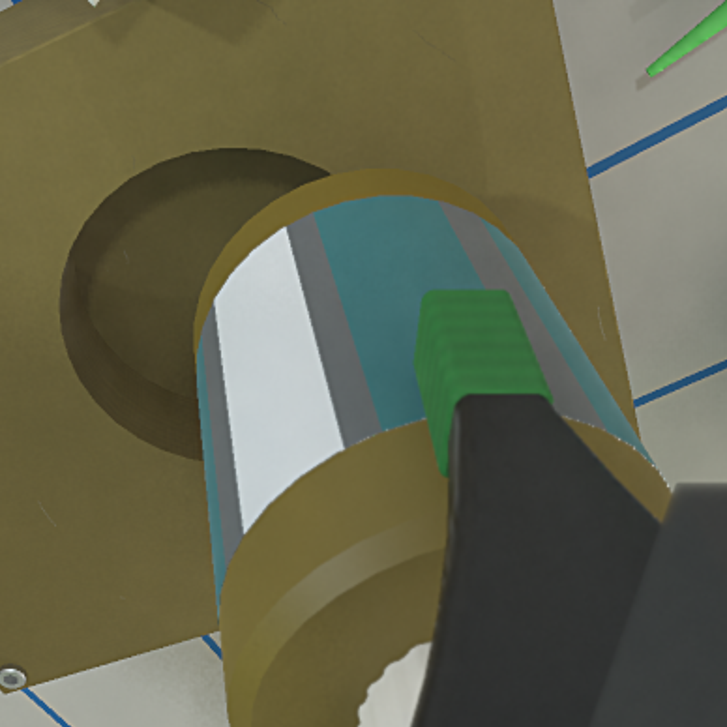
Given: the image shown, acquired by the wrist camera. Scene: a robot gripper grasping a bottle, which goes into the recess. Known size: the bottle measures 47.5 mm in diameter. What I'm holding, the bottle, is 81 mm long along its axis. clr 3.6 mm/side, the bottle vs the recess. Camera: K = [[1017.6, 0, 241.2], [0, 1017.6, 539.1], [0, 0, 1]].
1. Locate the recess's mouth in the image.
(235, 323)
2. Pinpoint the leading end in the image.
(358, 326)
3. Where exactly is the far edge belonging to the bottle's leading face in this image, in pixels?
(362, 447)
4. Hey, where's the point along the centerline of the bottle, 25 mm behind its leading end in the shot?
(392, 428)
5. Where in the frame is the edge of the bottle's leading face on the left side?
(208, 346)
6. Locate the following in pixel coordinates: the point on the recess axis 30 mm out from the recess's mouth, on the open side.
(234, 435)
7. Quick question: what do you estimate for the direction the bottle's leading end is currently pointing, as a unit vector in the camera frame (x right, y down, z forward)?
[-0.08, -0.66, 0.74]
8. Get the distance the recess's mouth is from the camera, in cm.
16.2 cm
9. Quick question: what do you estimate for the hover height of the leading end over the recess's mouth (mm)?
11.7
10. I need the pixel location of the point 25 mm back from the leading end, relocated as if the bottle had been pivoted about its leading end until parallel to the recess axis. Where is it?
(375, 427)
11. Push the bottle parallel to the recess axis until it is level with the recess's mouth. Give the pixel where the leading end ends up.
(351, 288)
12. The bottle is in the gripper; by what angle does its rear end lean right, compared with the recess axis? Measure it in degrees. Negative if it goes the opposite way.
5
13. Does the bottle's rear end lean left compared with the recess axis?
No
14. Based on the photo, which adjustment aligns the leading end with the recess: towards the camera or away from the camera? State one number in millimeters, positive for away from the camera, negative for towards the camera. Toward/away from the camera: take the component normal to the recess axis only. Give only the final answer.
4.2
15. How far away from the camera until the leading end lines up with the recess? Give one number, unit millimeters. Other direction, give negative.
4.2
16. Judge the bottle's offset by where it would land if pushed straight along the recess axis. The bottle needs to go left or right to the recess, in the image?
Left
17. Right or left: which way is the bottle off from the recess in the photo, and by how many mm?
Right, 18.3 mm
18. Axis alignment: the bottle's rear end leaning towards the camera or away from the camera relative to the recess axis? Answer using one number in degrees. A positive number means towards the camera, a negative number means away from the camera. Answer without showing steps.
-1
